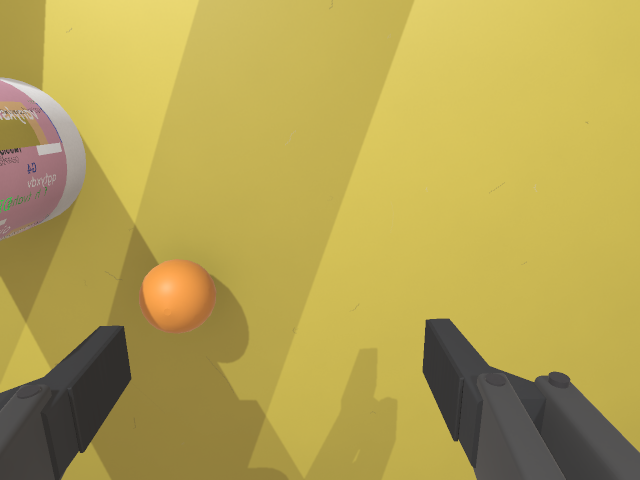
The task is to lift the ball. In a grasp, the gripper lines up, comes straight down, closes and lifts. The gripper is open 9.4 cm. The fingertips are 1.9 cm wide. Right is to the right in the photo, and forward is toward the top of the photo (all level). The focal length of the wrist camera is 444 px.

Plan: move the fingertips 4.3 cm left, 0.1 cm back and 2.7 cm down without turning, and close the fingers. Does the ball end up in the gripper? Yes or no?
No
